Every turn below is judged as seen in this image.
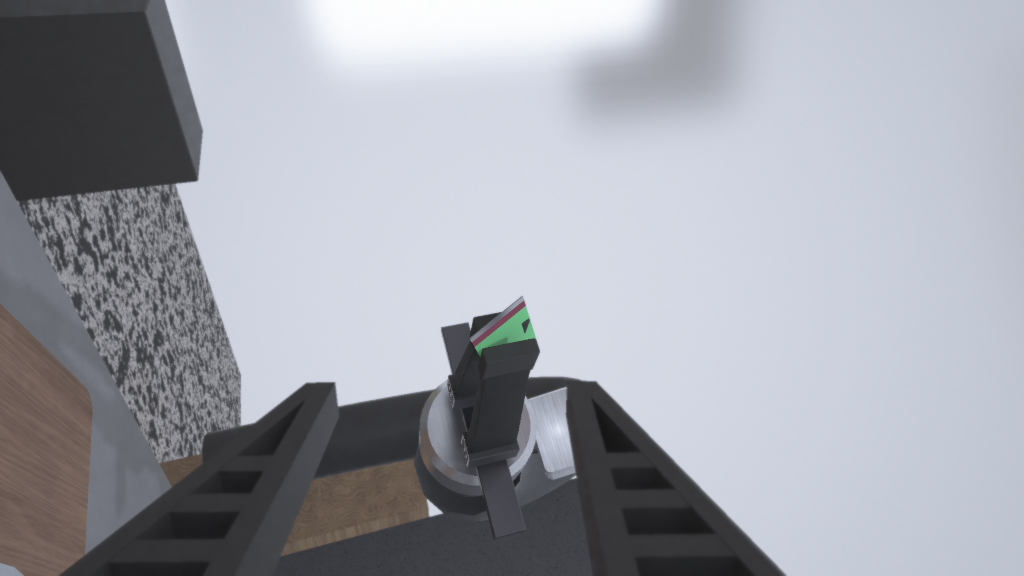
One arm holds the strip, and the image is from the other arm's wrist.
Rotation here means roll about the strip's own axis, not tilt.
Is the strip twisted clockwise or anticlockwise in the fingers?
anticlockwise
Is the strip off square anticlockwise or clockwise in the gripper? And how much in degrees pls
anticlockwise, 23 degrees
